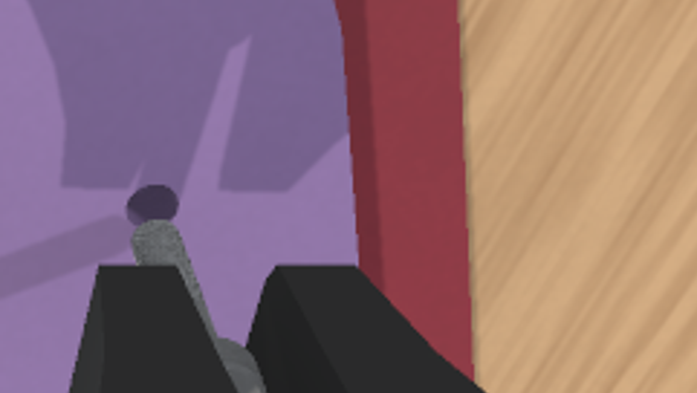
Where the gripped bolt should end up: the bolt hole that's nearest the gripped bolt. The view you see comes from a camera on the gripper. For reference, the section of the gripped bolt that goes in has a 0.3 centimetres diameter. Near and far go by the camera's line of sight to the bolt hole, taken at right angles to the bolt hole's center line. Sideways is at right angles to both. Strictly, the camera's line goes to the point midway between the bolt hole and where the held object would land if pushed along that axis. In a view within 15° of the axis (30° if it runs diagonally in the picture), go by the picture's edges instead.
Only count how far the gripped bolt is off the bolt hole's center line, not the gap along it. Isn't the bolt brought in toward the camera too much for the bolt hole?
No
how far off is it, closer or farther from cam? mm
farther, 1 mm
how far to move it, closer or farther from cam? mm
closer, 1 mm
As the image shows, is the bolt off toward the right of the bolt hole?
No
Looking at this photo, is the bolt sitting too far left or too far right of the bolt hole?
It's sitting too far left.
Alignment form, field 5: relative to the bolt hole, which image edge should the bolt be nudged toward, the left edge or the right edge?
Right edge
